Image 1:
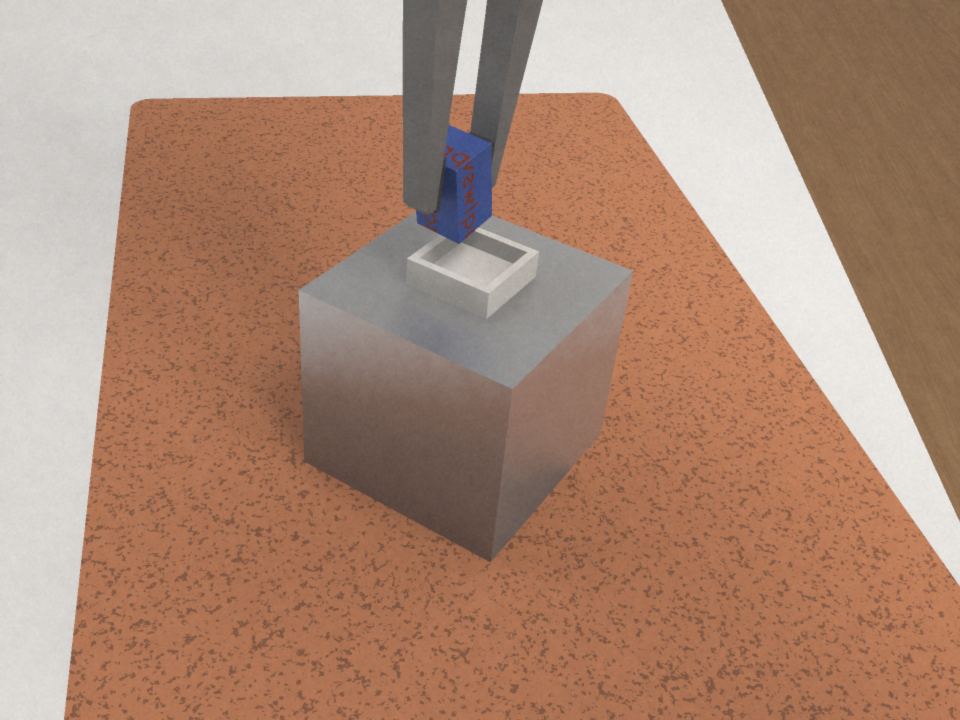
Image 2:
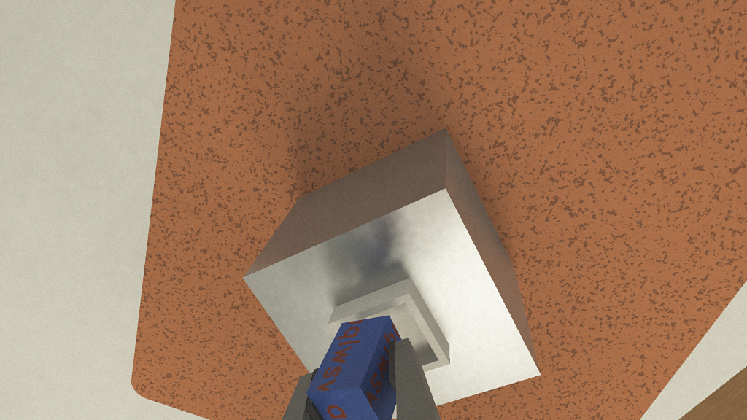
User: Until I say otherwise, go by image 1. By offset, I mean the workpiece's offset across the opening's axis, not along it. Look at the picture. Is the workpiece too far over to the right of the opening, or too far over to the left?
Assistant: left
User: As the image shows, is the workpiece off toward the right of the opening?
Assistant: No
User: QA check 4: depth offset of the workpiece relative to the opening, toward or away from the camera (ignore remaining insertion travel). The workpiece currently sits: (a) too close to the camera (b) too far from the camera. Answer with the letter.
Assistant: b
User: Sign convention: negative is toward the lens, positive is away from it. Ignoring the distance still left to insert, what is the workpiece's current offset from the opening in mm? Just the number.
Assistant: 5.6
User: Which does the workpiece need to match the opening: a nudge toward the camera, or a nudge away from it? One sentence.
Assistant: It needs a nudge toward the camera.
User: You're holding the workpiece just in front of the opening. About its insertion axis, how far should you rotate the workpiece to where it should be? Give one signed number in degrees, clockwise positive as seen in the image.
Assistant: -4.5°
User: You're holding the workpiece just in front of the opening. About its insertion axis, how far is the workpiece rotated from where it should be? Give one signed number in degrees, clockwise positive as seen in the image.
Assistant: +4.5°
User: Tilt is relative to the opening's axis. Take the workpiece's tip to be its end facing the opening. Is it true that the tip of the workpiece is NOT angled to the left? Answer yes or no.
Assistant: yes
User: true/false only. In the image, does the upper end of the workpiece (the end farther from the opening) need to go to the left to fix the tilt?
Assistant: false
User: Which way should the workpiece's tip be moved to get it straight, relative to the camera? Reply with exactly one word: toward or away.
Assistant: toward
